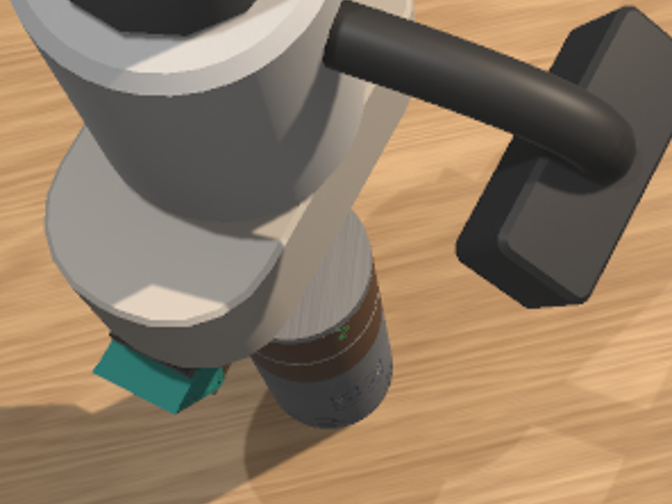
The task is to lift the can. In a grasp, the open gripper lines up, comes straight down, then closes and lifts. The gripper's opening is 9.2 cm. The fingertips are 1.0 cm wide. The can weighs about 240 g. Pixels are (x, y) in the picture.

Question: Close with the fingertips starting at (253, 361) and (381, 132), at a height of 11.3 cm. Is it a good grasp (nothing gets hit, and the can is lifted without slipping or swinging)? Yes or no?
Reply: Yes
